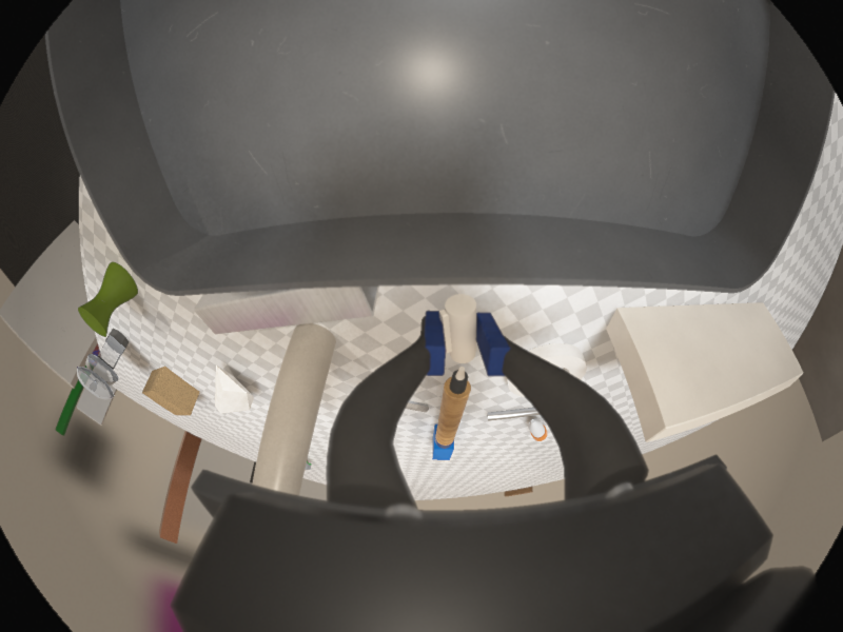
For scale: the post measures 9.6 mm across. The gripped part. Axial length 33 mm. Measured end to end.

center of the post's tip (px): [461, 368]
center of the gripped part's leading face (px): [462, 352]
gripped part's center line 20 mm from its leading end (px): [461, 325]
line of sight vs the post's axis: 33°
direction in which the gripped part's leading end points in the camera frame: [0.13, 0.67, 0.73]
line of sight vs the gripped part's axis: 35°
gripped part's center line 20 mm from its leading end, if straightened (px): [468, 325]
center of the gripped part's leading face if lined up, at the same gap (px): [465, 354]
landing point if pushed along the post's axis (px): [459, 366]

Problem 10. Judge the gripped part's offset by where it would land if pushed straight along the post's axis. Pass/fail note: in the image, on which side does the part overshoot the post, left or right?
Left

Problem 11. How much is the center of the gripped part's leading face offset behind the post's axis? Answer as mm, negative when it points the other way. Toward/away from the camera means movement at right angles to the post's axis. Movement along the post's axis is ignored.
0.8

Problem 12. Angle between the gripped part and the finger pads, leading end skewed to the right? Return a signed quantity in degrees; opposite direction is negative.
8

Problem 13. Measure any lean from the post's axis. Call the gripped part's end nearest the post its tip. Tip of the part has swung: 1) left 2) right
2

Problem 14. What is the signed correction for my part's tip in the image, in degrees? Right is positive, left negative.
-8°
